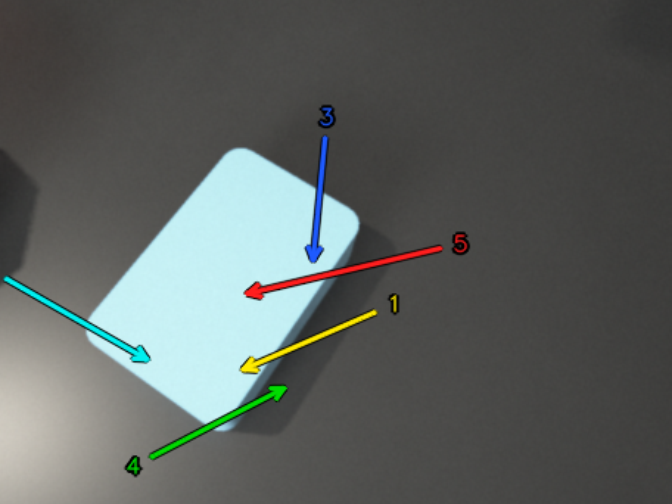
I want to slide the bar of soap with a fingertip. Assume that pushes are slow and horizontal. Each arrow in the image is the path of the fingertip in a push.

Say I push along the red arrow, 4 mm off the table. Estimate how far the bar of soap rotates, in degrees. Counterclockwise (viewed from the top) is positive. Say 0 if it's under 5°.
7
